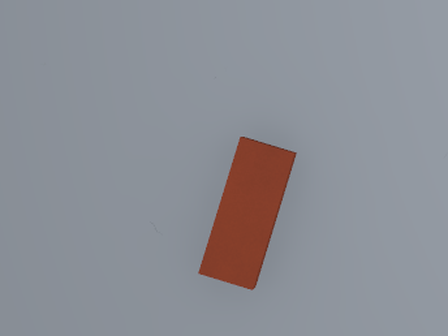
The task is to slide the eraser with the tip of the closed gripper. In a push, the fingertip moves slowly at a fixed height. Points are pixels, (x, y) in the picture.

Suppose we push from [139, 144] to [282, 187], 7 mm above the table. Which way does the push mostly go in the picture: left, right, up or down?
right

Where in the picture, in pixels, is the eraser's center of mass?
[248, 212]

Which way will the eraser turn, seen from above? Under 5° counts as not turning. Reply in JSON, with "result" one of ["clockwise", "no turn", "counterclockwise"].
{"result": "clockwise"}
